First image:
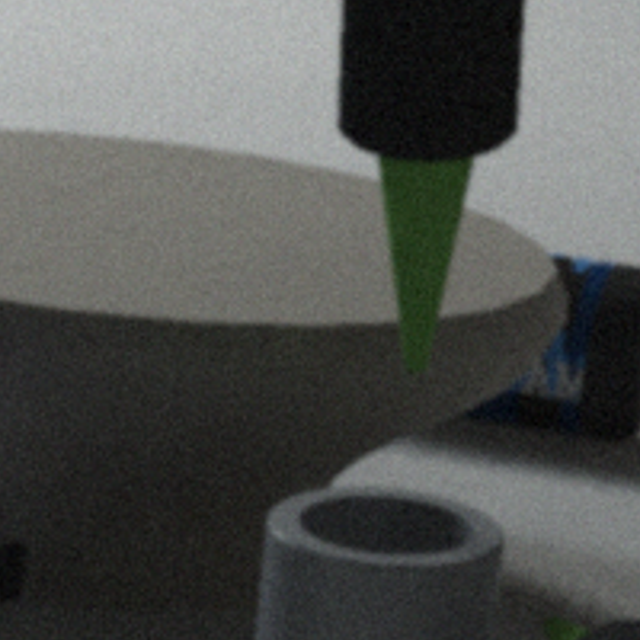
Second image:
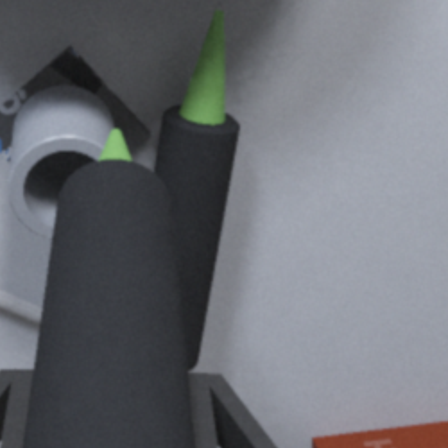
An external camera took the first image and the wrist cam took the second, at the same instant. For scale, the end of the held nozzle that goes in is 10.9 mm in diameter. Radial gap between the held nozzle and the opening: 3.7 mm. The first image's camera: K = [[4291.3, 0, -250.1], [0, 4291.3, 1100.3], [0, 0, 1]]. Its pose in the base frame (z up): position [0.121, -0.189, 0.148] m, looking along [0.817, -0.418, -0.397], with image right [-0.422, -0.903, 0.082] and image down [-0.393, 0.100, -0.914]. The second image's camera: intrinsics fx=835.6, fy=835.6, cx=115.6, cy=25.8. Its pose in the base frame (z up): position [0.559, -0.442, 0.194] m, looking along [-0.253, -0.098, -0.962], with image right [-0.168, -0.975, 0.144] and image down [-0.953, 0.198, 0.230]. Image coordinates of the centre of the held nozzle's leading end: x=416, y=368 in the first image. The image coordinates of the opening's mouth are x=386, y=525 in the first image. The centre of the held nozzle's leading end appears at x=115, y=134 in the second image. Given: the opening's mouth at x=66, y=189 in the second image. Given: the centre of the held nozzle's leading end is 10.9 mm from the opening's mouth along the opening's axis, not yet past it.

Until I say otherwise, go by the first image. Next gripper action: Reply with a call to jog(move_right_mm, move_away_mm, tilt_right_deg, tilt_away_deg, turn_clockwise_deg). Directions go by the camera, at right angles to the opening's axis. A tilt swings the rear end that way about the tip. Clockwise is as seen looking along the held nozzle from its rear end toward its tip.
jog(-1.3, -19.6, 3, 5, 0)
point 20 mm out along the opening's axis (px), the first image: x=406, y=339
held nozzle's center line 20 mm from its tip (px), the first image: x=424, y=189
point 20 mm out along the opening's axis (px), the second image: x=69, y=240
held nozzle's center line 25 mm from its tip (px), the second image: x=114, y=203
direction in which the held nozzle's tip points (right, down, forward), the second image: [0.01, -0.33, 0.94]
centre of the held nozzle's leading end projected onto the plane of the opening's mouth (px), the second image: x=111, y=112
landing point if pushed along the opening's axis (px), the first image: x=405, y=465
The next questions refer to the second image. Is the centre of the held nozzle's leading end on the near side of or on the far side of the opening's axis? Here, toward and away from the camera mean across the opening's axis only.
near side
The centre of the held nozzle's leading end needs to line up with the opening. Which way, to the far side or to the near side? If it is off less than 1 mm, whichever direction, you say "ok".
far side
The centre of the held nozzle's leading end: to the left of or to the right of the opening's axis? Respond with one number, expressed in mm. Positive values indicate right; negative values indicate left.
11
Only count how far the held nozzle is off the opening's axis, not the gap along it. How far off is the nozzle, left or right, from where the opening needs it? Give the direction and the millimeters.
11 mm right
